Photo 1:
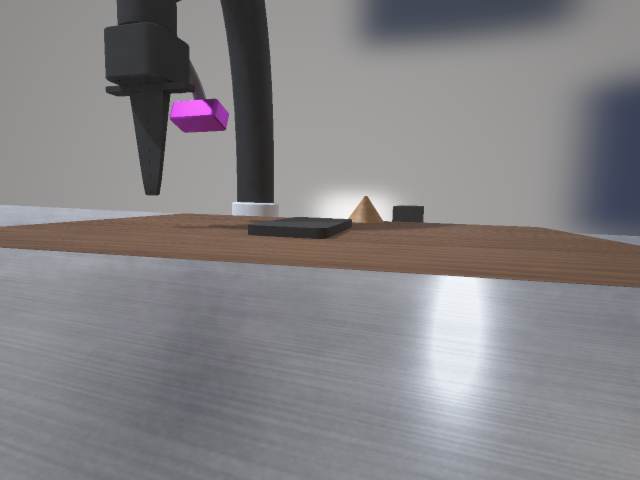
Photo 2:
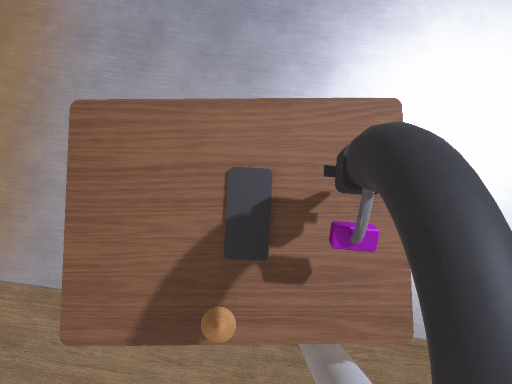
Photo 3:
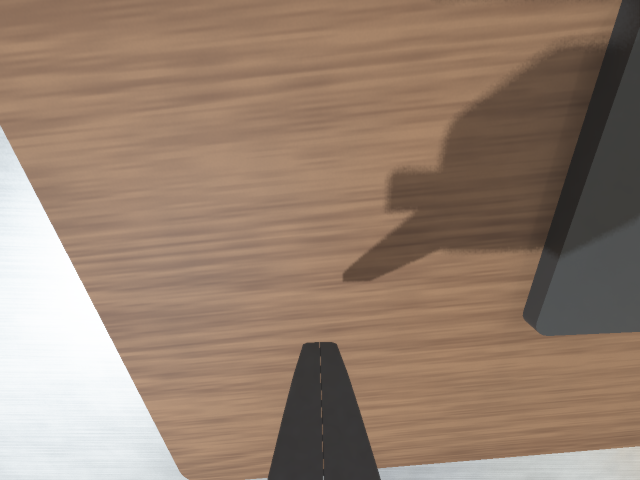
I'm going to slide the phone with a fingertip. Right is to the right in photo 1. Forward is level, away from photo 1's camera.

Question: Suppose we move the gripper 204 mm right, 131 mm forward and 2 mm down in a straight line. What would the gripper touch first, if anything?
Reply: Nothing
